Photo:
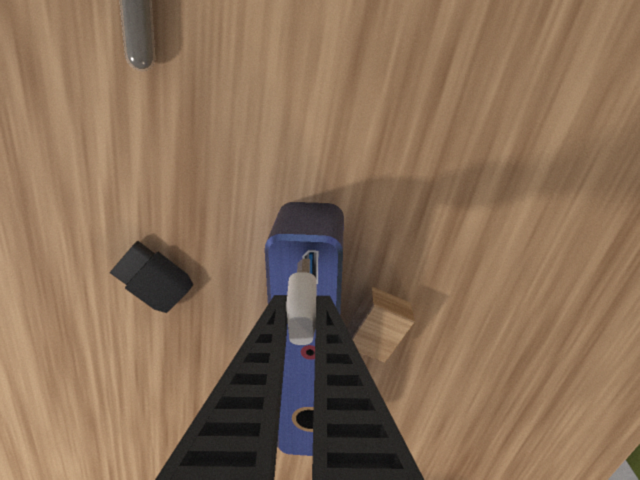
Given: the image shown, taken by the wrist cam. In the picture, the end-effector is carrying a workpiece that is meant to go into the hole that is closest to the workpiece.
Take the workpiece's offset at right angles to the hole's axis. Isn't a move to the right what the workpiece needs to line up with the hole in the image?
Yes

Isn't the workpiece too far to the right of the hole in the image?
No

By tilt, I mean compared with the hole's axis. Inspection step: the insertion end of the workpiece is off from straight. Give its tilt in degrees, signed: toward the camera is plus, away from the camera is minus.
13°

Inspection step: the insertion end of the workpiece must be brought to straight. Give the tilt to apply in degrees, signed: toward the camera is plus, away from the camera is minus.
-13°

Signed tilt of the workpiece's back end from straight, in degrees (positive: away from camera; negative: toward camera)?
+13°

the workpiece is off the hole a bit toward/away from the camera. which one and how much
toward, 3.8 mm

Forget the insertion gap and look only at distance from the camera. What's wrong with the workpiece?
Too close to the camera.

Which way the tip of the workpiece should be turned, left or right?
It should be turned to the right.
